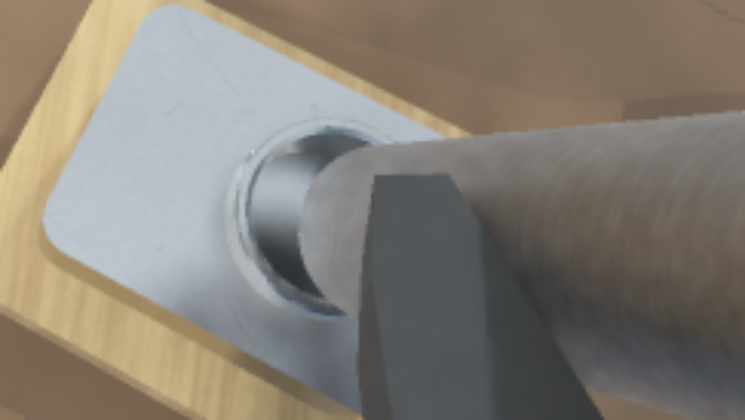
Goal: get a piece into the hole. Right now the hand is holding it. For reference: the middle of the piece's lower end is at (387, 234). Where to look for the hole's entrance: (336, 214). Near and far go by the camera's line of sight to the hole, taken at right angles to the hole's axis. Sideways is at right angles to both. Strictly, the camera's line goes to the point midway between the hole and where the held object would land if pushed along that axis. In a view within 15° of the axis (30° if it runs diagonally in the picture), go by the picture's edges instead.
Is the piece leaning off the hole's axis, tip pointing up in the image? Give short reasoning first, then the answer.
Tip at (387, 234)
50 mm back along its center line: (594, 255)
If it were straight, that would be at (559, 165)
The difference has a component of 97.0 px down in the image
At about 13.18 px/mm, that's 97.0 / 13.18 = 7.4 mm
Its back end leans asin(7.4 / 50) = 9° that way, so its tip points up in the image
Answer: yes
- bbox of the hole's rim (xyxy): [251, 132, 422, 299]
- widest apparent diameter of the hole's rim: 176 px
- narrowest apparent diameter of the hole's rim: 161 px
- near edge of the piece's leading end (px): (307, 270)
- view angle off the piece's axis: 18 degrees
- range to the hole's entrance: 18.6 cm
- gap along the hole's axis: 13.9 mm
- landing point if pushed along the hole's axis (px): (356, 246)
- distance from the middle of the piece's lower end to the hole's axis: 4.5 mm
